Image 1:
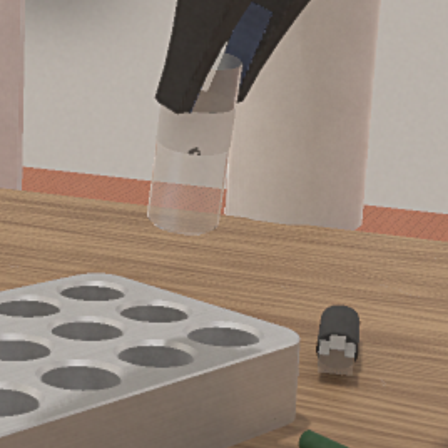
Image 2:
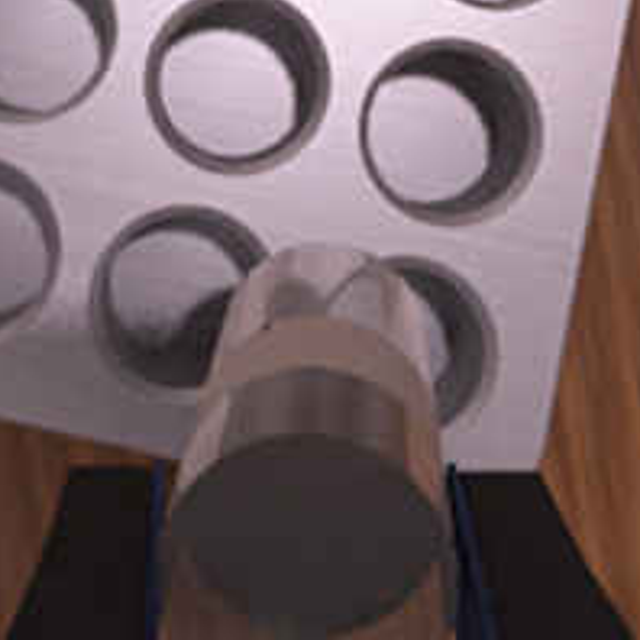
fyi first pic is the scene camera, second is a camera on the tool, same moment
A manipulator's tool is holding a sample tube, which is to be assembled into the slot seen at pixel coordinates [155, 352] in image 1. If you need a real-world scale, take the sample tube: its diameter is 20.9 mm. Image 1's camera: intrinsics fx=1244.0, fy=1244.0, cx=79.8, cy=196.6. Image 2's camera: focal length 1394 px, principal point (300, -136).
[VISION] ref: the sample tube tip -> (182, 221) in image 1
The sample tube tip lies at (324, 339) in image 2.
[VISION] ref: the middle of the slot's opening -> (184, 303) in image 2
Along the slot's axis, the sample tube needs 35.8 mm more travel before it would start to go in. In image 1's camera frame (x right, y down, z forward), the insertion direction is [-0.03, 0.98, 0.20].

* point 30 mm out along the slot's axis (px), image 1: (160, 251)
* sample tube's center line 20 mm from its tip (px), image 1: (191, 157)
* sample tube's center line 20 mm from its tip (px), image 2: (318, 415)
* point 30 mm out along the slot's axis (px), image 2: (181, 347)
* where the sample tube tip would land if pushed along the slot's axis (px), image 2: (300, 289)
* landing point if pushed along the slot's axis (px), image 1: (177, 338)

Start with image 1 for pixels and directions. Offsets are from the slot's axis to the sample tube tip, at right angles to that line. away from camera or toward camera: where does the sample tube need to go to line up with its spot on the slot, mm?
toward camera, 13.8 mm

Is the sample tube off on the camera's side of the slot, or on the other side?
the other side

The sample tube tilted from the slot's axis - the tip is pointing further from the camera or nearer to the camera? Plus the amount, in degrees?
10° further

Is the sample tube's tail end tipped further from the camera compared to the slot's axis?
no

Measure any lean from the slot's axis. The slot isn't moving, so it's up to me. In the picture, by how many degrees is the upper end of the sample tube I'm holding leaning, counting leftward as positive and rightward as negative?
-5°

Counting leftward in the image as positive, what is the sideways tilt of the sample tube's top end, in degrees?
-5°

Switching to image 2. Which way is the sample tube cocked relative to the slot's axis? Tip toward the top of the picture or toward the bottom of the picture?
up

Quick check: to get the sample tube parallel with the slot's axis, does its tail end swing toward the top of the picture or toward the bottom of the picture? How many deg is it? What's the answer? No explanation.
9° up
